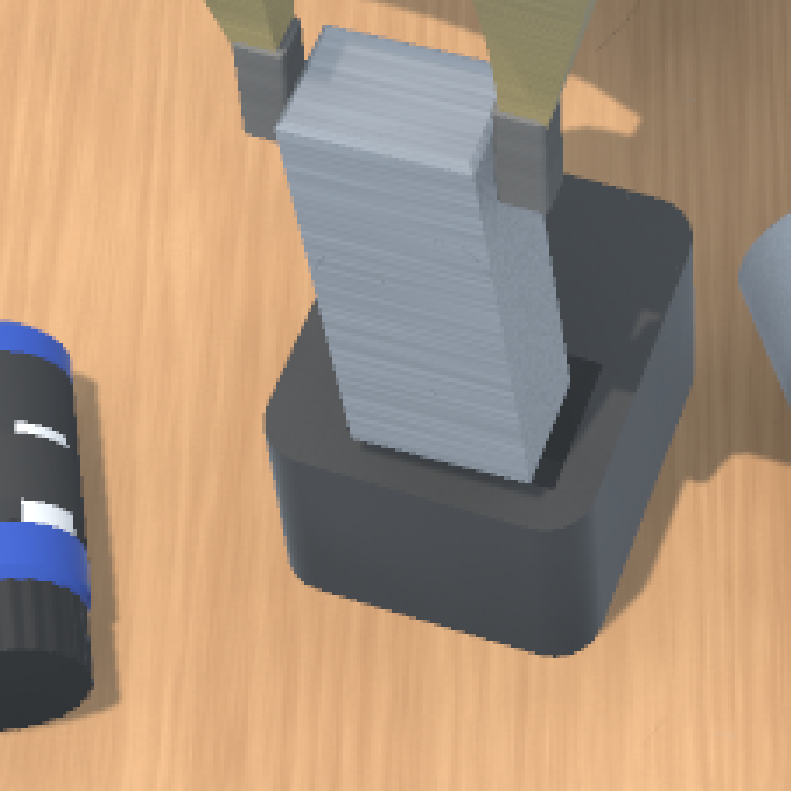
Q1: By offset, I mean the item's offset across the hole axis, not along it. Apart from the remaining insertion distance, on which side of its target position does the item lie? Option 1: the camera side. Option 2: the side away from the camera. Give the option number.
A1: 1
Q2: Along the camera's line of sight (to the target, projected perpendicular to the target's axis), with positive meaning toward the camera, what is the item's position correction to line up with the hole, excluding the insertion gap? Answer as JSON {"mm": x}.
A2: {"mm": -5.4}
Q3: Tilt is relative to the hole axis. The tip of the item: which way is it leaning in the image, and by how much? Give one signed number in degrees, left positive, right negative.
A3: -3.0°
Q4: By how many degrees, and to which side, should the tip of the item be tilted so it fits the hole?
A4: 3.0° to the left
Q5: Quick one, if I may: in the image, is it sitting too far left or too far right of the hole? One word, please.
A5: left
